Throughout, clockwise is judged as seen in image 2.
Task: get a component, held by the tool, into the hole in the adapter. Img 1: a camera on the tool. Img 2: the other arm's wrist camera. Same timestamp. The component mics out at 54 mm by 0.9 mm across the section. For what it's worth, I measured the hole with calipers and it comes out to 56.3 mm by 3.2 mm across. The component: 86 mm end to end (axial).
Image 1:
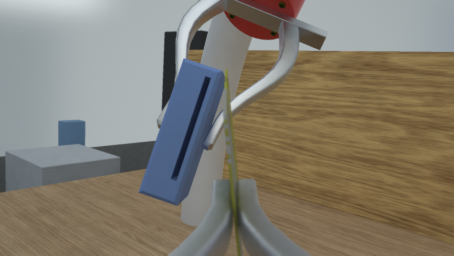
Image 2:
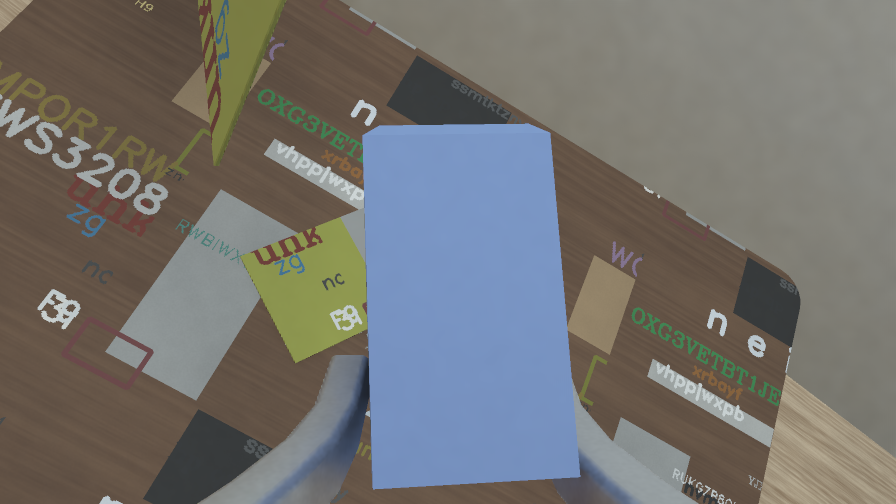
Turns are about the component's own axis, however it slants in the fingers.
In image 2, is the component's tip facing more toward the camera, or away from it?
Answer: toward
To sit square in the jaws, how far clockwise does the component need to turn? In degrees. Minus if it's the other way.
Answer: -4
